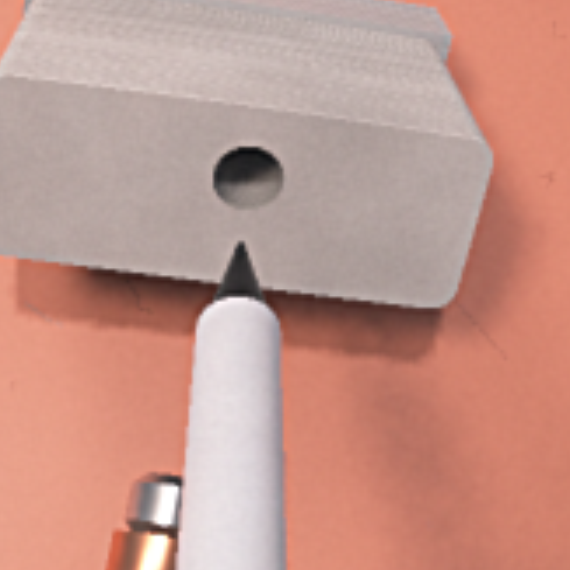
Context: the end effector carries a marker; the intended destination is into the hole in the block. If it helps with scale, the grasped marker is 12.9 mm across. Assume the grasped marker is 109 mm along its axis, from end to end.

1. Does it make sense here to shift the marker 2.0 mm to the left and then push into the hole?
No. That move goes the wrong way. Shift the marker 2.0 mm to the right. Then push it straight in.
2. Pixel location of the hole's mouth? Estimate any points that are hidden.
(248, 178)
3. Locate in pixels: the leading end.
(240, 244)
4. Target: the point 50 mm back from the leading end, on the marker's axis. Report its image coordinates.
(235, 424)
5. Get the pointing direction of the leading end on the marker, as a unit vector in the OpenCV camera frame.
[0.02, -0.51, 0.86]
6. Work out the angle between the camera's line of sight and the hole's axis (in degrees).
26°
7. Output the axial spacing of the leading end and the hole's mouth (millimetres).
25.4 mm
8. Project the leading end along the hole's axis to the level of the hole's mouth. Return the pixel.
(238, 180)
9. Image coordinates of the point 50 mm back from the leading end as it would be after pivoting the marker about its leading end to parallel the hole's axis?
(247, 425)
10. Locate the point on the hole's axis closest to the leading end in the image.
(252, 242)
